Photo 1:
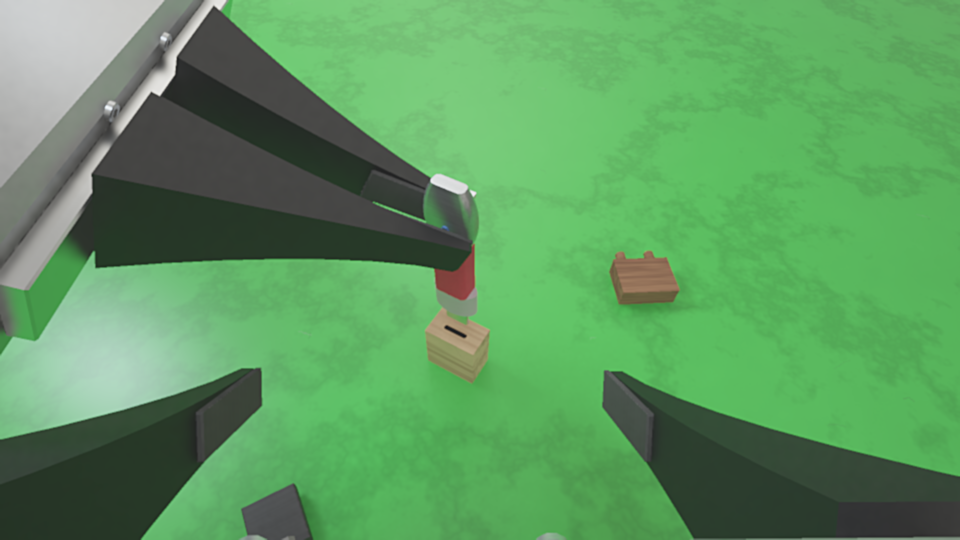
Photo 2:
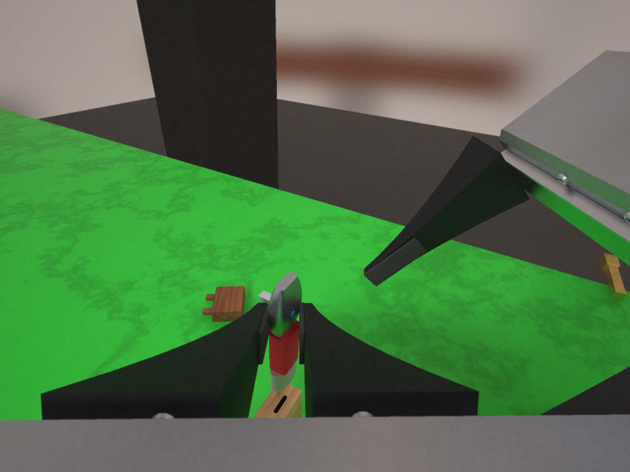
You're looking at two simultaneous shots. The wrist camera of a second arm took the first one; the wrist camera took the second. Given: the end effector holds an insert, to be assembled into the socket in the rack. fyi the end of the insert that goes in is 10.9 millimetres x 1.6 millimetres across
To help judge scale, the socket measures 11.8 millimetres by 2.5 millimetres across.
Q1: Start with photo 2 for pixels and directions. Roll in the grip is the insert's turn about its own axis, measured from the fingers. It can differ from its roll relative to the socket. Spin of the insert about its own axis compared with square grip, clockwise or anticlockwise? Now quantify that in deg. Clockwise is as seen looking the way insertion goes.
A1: Clockwise, 30 degrees

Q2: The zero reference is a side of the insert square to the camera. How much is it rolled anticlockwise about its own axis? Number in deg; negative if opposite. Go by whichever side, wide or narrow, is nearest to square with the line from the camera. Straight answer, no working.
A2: -32

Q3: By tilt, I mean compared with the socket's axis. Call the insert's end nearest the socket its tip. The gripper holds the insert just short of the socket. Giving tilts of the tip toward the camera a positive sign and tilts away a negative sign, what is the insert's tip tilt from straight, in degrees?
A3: -2°

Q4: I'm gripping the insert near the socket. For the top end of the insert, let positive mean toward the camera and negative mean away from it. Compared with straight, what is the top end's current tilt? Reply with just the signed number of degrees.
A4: 2

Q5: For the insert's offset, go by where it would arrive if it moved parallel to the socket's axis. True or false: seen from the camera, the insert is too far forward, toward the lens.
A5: False

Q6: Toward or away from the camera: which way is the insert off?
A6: Away from the camera
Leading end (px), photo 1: [457, 319]
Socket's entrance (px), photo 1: [455, 331]
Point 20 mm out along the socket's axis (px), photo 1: [454, 306]
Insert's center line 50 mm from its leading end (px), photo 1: [452, 243]
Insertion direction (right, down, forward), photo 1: [-0.03, 0.64, 0.77]
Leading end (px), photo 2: [283, 389]
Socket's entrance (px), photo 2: [280, 404]
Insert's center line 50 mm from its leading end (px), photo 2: [284, 327]
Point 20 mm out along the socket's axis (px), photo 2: [280, 382]
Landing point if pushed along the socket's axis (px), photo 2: [283, 402]
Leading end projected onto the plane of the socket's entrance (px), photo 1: [457, 334]
